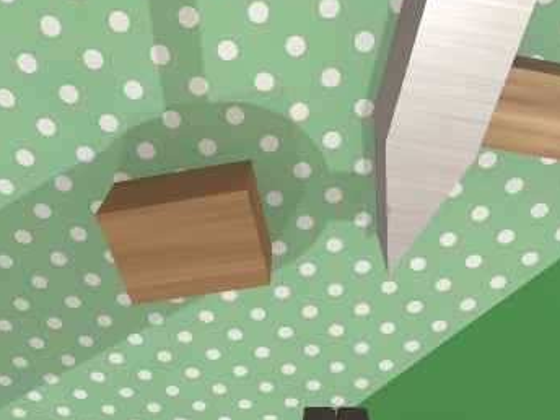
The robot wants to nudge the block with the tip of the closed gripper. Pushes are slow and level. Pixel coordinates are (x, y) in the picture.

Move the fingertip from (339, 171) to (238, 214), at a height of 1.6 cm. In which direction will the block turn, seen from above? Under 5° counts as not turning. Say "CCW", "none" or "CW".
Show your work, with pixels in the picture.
In the picture, it goes mostly left.
The center of mass is at (191, 232). Projected to the push's height, it's at (190, 236).
The push's line passes through the center of mass.
Pushing left, through the center of mass, slides it with almost no turn.
Answer: none
